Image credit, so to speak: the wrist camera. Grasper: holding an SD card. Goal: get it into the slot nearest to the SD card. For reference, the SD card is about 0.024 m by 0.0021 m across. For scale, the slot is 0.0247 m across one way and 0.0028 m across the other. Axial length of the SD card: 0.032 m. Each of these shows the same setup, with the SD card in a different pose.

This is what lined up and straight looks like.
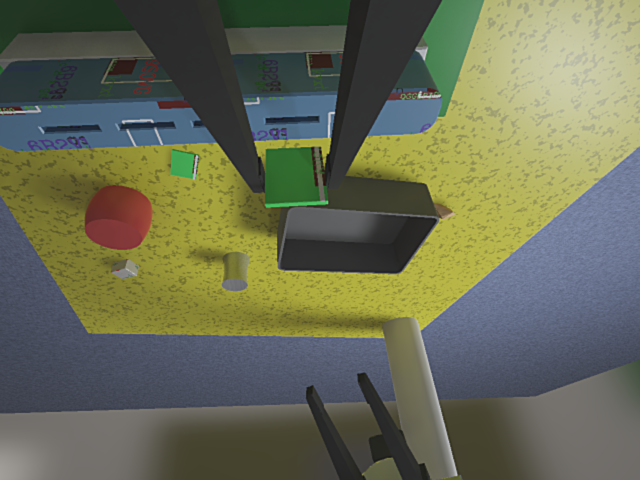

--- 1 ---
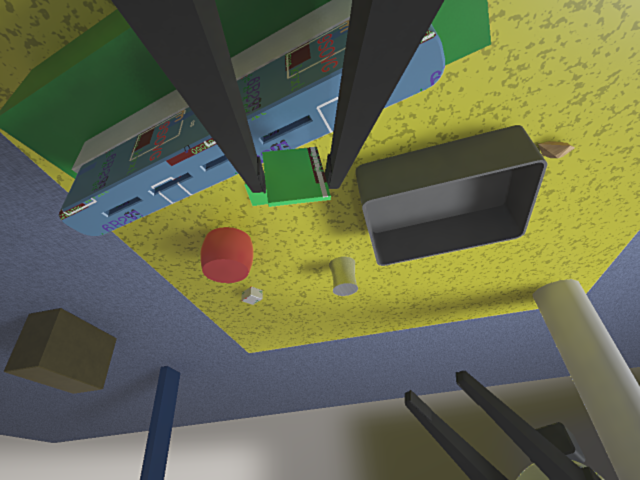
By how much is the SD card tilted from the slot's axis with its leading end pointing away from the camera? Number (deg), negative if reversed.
3
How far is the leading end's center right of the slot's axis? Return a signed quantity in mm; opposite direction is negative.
1.8
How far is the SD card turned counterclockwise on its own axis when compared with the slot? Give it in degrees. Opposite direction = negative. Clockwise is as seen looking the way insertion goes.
-26
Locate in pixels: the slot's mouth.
(285, 130)
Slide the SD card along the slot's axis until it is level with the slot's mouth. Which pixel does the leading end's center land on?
(289, 136)

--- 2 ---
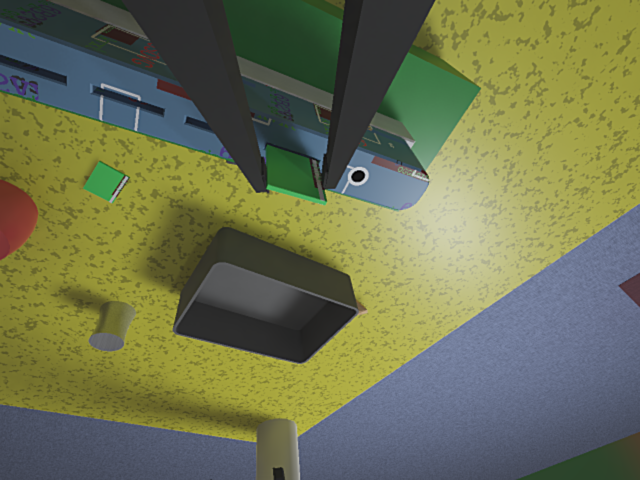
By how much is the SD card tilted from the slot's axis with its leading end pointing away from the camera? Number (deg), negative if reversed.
0
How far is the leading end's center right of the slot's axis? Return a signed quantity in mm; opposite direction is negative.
0.0
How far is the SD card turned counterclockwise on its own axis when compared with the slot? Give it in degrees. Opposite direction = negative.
0
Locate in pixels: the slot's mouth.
(292, 154)
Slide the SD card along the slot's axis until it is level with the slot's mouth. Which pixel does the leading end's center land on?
(292, 154)
